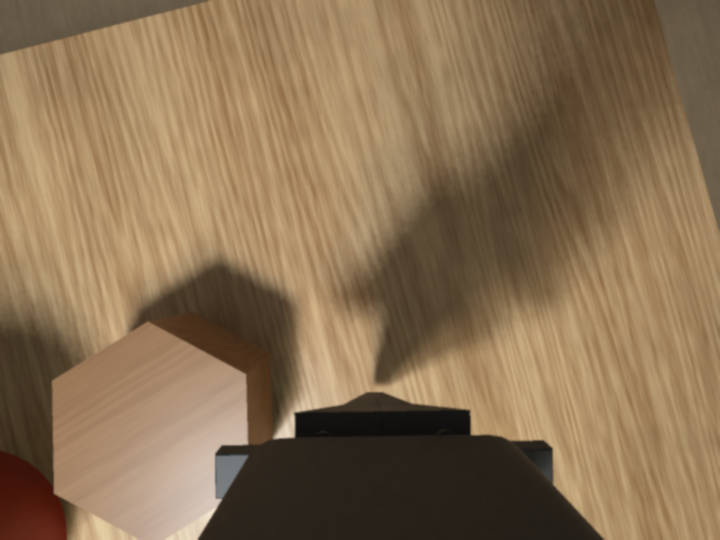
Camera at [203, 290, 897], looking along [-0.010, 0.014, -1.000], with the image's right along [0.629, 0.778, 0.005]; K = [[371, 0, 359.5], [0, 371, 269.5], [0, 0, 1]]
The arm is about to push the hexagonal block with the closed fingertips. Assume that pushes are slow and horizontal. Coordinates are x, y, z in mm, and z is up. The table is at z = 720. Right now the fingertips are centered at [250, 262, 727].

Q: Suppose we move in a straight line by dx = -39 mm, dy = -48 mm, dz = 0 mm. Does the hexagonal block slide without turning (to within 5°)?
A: Yes.
